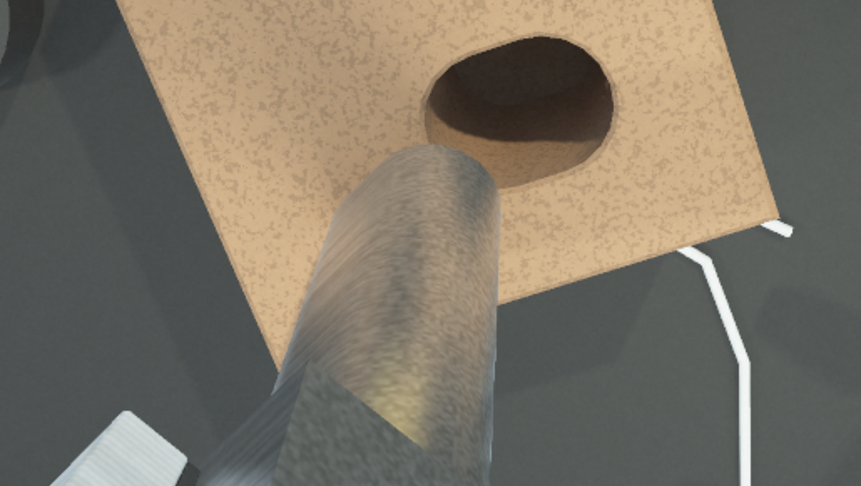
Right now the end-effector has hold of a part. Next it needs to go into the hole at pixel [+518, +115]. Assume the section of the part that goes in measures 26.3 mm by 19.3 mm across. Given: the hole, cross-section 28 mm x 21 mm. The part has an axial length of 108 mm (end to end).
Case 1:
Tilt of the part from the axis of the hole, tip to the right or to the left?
left
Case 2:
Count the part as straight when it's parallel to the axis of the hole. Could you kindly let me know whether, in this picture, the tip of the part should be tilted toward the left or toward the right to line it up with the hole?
The tip should be tilted toward the right.
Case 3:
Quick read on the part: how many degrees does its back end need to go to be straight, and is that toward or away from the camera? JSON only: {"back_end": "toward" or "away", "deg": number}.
{"back_end": "toward", "deg": 4}
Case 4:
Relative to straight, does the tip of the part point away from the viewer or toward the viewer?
toward
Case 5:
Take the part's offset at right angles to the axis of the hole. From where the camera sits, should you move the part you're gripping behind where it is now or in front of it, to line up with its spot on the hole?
In front
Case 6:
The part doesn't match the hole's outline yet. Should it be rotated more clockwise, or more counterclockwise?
It should be rotated more clockwise.
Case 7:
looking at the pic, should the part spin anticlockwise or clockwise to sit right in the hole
clockwise
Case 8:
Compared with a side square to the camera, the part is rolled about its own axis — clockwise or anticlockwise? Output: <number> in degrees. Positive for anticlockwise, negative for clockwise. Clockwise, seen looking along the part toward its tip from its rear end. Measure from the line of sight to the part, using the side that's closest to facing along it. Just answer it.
-32
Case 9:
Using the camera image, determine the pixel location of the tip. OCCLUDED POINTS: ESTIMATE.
(415,220)
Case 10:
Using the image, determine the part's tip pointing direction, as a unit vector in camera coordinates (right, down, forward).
[0.00, -0.34, 0.94]
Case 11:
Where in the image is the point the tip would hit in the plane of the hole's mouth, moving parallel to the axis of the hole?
(423,196)
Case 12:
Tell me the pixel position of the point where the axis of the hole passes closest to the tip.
(516,135)
